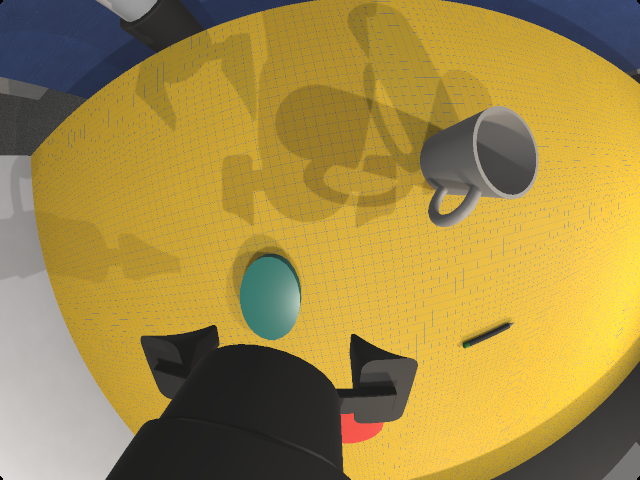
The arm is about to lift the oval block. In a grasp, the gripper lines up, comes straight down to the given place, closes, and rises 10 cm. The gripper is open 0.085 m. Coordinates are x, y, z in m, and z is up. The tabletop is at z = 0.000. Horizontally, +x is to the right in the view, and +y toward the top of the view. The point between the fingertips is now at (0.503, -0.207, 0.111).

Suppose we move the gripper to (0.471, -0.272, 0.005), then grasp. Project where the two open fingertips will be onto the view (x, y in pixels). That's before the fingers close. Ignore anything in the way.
(237, 331) and (311, 336)

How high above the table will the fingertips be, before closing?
0.005 m

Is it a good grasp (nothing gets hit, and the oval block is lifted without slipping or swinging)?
No.

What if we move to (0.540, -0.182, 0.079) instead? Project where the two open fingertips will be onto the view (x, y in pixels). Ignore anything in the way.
(279, 285) and (399, 287)

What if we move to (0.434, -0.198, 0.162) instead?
(93, 344) and (208, 380)

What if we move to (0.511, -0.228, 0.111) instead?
(235, 361) and (361, 368)

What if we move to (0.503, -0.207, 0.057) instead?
(242, 301) and (344, 306)
